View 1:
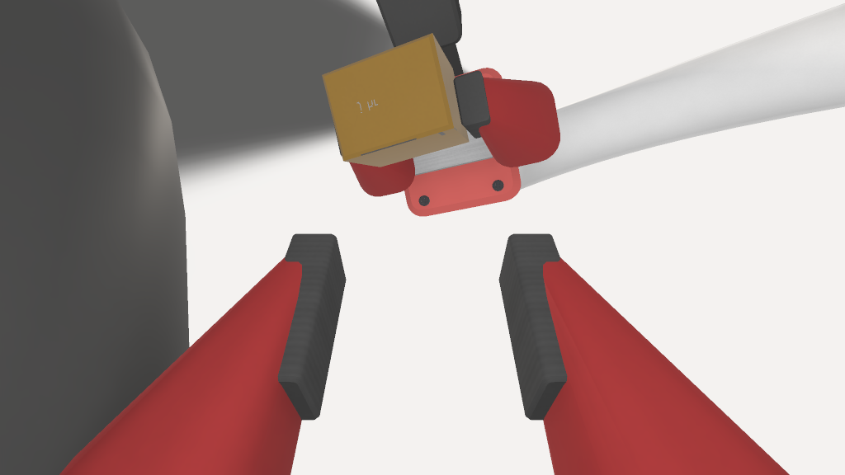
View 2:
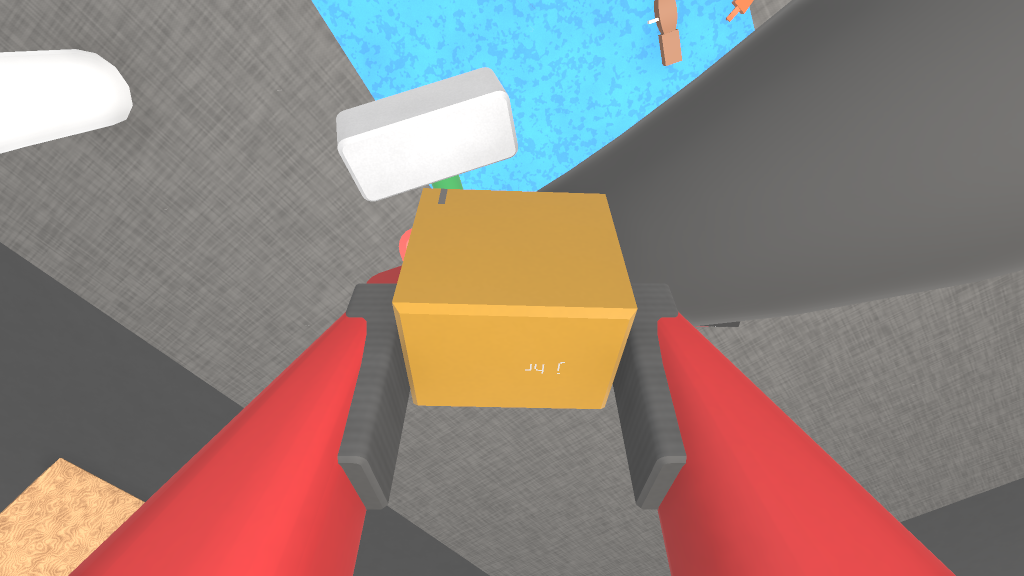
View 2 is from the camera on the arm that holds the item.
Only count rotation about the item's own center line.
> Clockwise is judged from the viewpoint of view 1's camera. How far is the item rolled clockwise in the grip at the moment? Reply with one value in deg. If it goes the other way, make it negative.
-2

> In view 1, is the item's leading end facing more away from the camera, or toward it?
Toward
